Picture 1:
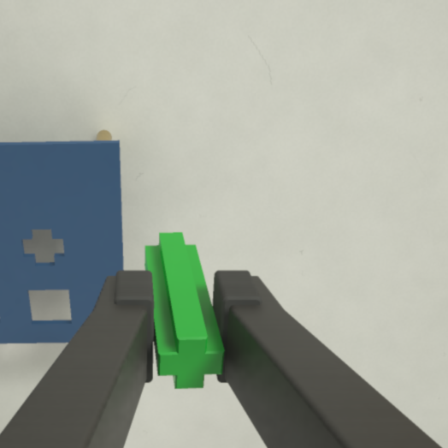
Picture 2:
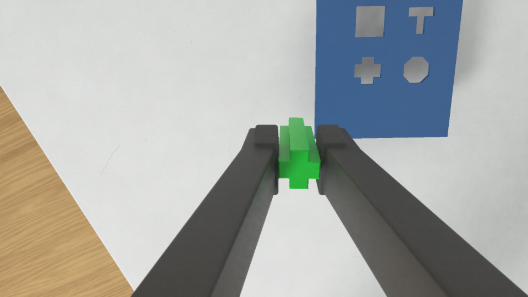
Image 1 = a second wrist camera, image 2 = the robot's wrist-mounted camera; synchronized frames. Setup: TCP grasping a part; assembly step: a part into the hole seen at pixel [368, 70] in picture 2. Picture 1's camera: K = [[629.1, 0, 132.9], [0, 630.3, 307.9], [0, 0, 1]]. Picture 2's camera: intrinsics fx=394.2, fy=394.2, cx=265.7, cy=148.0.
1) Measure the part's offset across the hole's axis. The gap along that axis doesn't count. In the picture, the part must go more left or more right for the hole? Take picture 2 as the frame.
More right
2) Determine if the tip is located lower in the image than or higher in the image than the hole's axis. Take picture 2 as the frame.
Lower
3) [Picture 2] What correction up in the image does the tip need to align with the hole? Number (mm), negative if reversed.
21.0
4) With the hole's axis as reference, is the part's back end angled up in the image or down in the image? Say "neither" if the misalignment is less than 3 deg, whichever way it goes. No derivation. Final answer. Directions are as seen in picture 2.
neither
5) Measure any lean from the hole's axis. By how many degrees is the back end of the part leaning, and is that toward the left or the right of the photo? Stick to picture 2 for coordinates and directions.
2°, toward the left.
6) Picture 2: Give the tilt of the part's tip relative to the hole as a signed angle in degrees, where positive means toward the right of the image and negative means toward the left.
+2°
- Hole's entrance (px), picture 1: [43, 248]
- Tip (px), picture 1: [169, 254]
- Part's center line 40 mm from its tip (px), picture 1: [188, 351]
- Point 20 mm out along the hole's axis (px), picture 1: [35, 281]
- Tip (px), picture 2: [295, 132]
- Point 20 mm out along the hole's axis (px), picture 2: [379, 75]
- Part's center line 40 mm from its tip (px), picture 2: [298, 165]
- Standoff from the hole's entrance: 41.1 mm
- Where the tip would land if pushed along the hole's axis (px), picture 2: [289, 112]
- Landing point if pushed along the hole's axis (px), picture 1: [163, 187]
